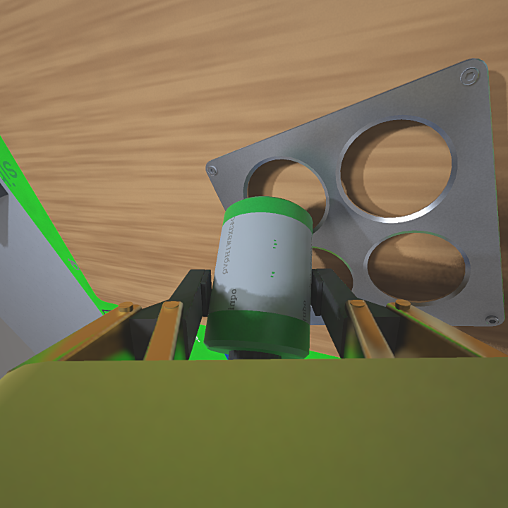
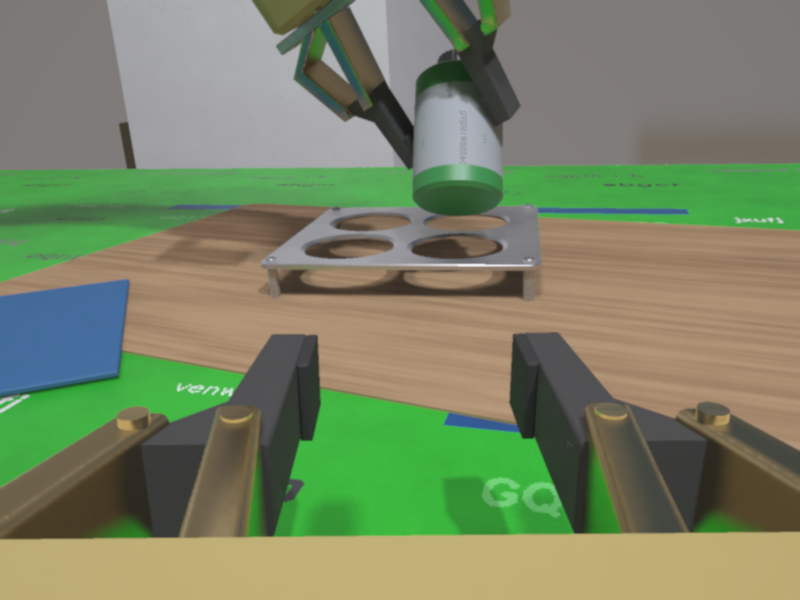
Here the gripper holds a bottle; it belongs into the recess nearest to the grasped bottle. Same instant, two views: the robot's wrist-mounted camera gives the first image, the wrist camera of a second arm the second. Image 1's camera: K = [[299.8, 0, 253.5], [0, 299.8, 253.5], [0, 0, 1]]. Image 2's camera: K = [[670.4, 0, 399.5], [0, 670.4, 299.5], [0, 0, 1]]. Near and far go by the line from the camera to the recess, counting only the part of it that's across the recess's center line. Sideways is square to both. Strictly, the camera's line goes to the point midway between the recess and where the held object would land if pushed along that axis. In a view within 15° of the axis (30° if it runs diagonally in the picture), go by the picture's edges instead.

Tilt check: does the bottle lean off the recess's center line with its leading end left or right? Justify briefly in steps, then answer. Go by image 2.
Leading end at (457, 201)
50 mm back along its center line: (458, 109)
If it were straight, that would be at (455, 95)
The difference has a component of 3.2 px right
At about 2.06 px/mm, that's 3.2 / 2.06 = 1.6 mm
Its rear end leans asin(1.6 / 50) = 2° that way, so its leading end points left
Answer: left
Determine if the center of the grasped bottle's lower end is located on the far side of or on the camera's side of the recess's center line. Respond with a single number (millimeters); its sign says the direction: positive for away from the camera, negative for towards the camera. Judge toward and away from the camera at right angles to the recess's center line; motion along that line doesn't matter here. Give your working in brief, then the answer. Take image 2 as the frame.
Image 2: leading end at (457, 201), recess at (456, 245)
Image 1: leading end at (268, 219), recess at (283, 201)
Let g be the gap along the axis, d the offset away from image 2's camera, and s the offset to the right in image 2
s ≈ 0.7 mm
In image 2 it looks 21.2 mm out along the axis: 0.97 g + 0.26 d = 21.2
In image 1 it looks -0.8 mm across the axis (right is positive): 0.87 d - 0.49 s = -0.8
Solving: g = 22.0 mm, d = -0.5 mm
Answer: -0.5
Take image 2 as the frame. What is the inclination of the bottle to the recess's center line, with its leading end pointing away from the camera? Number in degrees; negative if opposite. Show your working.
If it were straight, the bottle would be seen about 79° from end-on
It's seen about 112° from end-on
Its rear end leans 112 - 79 = 33° away from the camera, so its leading end points towards the camera
Answer: -33
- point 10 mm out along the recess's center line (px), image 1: (277, 209)
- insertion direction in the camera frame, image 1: [0.40, -0.56, 0.73]
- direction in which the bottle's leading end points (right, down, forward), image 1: [0.10, -0.91, 0.40]
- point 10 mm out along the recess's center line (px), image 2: (456, 225)
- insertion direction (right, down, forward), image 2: [0.05, 0.94, 0.33]
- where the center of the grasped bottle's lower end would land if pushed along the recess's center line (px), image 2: (458, 245)
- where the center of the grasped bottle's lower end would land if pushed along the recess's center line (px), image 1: (282, 200)
